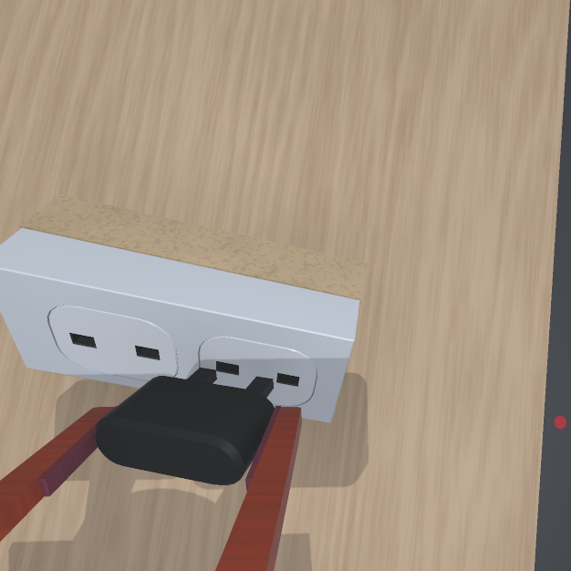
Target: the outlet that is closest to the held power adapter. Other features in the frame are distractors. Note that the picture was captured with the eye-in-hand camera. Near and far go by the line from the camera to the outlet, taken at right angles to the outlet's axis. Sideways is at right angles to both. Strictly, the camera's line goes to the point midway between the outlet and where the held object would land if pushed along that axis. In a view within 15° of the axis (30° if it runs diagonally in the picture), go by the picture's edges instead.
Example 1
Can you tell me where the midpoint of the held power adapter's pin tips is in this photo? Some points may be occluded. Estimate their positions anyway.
(237, 377)
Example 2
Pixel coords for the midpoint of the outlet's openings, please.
(257, 374)
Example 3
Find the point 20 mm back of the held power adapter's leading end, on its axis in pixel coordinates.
(206, 409)
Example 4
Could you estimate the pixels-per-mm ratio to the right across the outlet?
2.8
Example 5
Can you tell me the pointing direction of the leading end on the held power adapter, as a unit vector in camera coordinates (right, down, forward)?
[0.20, -0.39, 0.90]
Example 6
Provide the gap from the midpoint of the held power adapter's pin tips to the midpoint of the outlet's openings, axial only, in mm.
3
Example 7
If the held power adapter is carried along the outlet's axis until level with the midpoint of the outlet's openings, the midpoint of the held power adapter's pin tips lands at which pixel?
(239, 371)
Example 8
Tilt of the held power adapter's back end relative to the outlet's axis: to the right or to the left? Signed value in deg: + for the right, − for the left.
-15
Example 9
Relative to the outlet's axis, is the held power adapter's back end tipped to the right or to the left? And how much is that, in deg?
15 degrees left
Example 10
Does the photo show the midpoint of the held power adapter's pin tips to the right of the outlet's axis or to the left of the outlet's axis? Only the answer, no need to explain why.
Left
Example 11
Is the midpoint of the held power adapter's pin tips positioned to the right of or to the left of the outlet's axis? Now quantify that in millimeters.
7 mm left
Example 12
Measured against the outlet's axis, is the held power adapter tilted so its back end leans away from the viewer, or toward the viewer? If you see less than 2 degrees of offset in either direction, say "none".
Toward
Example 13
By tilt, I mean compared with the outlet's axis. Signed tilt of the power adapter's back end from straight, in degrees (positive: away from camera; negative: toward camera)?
-14°
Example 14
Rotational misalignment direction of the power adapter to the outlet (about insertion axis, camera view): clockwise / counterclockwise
counterclockwise
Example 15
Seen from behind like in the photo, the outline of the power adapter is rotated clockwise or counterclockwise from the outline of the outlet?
counterclockwise
